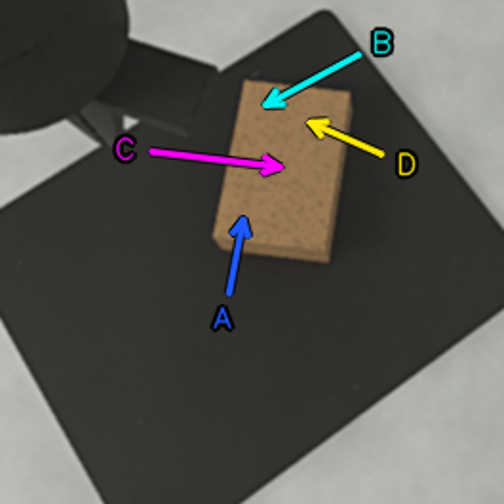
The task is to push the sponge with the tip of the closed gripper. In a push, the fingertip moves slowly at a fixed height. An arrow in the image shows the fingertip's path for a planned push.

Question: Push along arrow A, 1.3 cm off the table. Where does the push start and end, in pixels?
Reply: From (229, 293) to (243, 219)

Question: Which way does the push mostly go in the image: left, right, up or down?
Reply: up

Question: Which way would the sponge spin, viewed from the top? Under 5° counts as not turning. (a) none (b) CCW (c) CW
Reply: c
